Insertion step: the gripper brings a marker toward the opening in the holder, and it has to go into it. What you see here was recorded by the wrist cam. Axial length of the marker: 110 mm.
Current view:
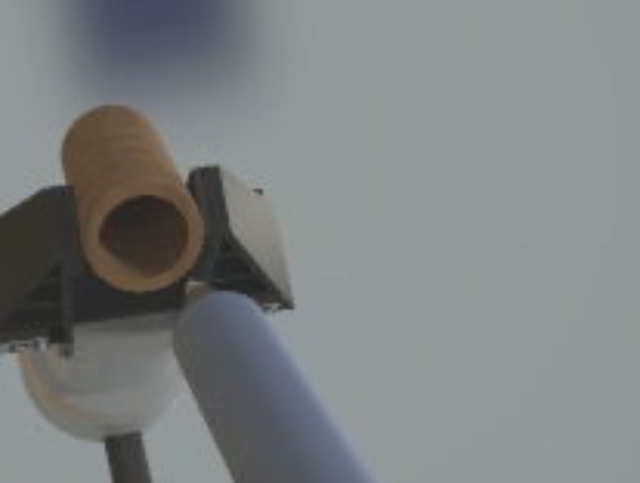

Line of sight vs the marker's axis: 27°
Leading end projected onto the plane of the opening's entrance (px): (182, 265)
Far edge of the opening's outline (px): (159, 275)

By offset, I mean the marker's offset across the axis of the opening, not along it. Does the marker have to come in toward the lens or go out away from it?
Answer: in

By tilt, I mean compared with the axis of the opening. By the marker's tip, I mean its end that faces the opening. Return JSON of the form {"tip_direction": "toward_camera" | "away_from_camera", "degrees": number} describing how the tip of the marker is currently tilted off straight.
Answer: {"tip_direction": "away_from_camera", "degrees": 2}

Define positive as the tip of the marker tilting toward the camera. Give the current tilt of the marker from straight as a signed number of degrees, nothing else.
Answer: -2
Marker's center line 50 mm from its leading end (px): (258, 404)
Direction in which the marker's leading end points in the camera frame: [-0.28, -0.30, 0.91]
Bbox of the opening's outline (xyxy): [98, 195, 188, 279]

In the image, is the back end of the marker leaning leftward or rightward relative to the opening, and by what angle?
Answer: Rightward, 2°

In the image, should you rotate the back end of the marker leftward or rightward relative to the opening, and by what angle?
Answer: Leftward, 2°
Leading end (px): (191, 284)
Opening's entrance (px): (143, 237)
